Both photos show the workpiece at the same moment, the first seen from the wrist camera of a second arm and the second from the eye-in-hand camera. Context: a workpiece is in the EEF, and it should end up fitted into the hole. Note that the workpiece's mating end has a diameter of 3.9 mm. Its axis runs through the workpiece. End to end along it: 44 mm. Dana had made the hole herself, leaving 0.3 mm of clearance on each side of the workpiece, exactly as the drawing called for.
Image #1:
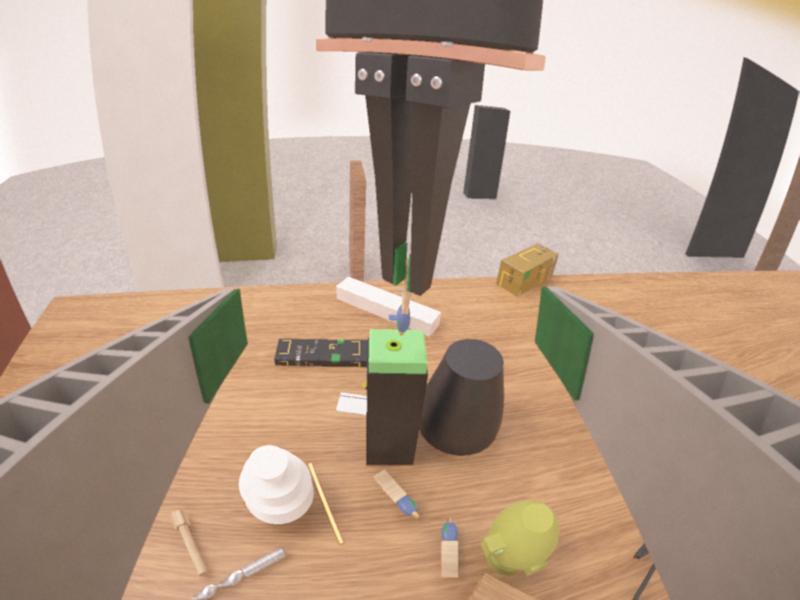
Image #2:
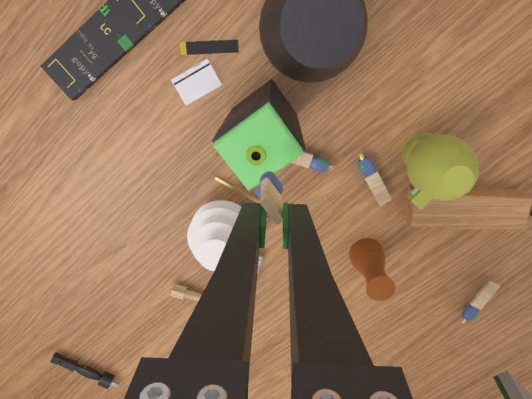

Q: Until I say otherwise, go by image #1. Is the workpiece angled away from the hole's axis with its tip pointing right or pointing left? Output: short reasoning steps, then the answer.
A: Tip at (401, 334)
20 mm back along its center line: (405, 304)
If it were straight, that would be at (403, 305)
The difference has a component of 1.5 px right
At about 1.96 px/mm, that's 1.5 / 1.96 = 0.8 mm
Its tail end leans asin(0.8 / 20) = 2° that way, so its tip points left
=> left
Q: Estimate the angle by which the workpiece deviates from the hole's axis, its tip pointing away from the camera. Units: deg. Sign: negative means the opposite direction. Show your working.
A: If it were straight, the workpiece would be seen about 49° from end-on
It's seen about 51° from end-on
Its tail end leans 51 - 49 = 2° away from the camera, so its tip points toward the camera
=> -2
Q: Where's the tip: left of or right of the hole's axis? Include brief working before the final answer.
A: Tip at (401, 334), hole at (393, 344)
Gap along the axis ≈ 15.2 mm
Pushed straight in, it lands at (399, 355)
Its miss has a component of 6.3 px right
Scale that way ≈ 1.75 px/mm
Offset = 6.3 / 1.75 = 3.6 mm
=> right
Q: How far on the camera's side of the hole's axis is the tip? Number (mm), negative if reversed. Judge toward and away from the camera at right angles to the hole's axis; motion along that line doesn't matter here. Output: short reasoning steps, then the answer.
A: Image #1: tip at (401, 334), hole at (393, 344)
Image #2: tip at (271, 177), hole at (255, 156)
Let g be the gap along the axis, d the offset away from image #1's camera, and s the offset to the right in image #1
s ≈ 3.6 mm
In image #1 it looks 5.5 mm out along the axis: 0.74 g + 0.67 d - 0.01 s = 5.5
In image #2 it looks 8.0 mm out along the axis: 0.27 g - 0.72 d - 0.64 s = 8.0
Solving: g = 15.3 mm, d = -8.6 mm
=> +8.6
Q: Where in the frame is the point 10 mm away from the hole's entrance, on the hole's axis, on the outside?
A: (394, 331)
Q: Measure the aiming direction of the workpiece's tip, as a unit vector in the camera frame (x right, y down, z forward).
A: [-0.10, 0.83, 0.56]
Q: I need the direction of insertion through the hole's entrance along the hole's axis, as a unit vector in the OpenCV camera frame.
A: [-0.06, 0.81, 0.58]
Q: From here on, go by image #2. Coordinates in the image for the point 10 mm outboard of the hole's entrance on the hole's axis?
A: (254, 161)
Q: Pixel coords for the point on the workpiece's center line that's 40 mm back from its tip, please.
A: (271, 207)
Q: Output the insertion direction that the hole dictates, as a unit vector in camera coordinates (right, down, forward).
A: [0.02, -0.36, 0.93]
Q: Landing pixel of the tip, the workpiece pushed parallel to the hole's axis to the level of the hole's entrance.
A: (271, 167)
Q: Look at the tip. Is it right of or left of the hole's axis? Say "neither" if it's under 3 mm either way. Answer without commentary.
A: right
